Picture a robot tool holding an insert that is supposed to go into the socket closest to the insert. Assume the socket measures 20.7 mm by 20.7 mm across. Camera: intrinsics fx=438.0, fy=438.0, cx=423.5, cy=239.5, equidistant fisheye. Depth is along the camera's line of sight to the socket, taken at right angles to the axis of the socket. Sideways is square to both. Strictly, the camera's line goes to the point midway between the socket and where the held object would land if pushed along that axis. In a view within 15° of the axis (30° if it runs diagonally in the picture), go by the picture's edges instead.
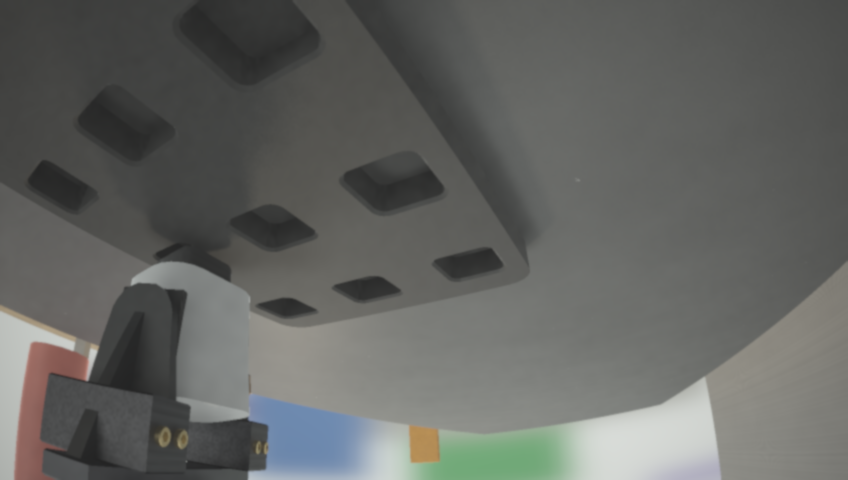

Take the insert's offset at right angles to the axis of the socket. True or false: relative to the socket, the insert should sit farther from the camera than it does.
True
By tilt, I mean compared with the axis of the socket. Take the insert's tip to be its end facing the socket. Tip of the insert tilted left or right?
Left
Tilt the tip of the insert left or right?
Right
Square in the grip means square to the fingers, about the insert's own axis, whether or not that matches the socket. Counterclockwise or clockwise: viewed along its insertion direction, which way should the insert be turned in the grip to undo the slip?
It should be turned clockwise in the grip.
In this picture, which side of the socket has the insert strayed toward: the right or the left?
It has strayed toward the right.
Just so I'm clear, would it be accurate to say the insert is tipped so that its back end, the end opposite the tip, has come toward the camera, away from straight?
Yes
